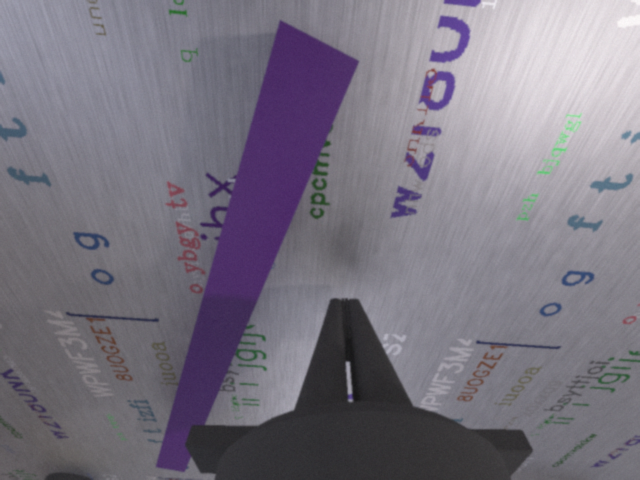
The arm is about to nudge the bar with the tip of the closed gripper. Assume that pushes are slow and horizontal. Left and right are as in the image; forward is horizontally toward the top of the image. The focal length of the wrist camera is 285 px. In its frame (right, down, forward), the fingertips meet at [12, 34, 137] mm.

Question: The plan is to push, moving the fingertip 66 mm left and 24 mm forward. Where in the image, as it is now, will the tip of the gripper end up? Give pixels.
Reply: [196, 268]

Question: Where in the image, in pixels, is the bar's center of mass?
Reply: [218, 335]

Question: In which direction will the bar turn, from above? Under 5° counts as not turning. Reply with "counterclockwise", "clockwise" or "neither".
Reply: counterclockwise

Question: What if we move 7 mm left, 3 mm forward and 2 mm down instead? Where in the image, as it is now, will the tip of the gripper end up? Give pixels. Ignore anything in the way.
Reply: [330, 302]

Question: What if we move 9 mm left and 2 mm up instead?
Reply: [324, 313]
